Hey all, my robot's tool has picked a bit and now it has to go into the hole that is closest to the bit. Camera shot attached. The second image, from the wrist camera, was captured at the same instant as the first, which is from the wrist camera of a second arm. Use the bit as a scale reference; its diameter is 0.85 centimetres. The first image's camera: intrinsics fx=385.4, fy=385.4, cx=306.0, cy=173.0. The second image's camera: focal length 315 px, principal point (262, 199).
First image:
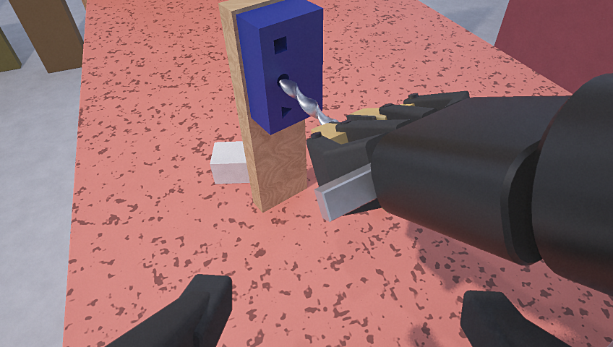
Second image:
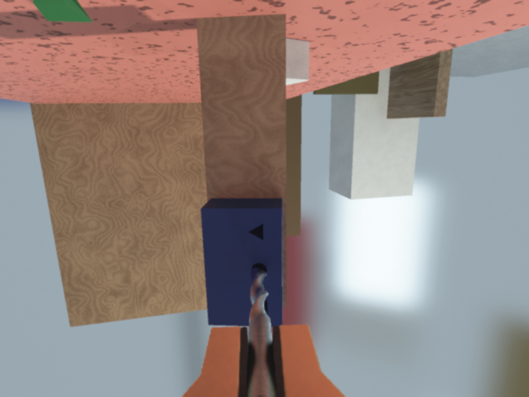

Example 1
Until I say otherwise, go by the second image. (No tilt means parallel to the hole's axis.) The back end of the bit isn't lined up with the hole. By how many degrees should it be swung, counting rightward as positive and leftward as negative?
-5°
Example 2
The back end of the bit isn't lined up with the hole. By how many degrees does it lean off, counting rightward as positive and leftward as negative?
+5°
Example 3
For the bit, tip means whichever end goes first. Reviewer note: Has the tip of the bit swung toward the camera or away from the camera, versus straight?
The tip has swung 3° away from the camera.
